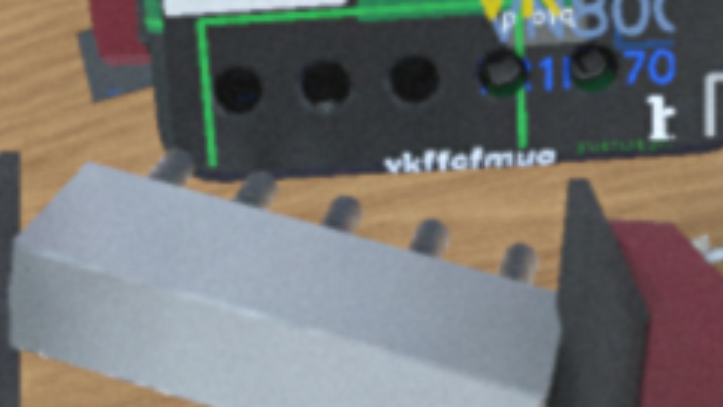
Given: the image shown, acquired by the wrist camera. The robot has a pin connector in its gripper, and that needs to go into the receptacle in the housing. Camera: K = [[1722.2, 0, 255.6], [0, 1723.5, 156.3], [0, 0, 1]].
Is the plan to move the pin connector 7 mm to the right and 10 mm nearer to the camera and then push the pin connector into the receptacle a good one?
Not yet. Swing the pin connector's tail end 13.4° to the right and 3.4° nearer to the camera, pivoting on its leading end. Roll it 15.2° anticlockwise, as seen from its tail end. Then make that move, and guide it straight in.

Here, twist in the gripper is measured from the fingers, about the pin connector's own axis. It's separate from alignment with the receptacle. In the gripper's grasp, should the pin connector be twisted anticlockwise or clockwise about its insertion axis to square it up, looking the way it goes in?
Anticlockwise

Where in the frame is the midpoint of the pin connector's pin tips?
(346, 211)

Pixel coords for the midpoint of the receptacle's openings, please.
(414, 80)

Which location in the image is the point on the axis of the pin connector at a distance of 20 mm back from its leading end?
(293, 310)

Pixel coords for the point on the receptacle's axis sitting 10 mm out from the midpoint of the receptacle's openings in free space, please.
(420, 110)

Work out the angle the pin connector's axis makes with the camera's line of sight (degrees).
26.5°

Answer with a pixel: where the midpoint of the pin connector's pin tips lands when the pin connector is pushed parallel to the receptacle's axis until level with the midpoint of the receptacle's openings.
(345, 197)
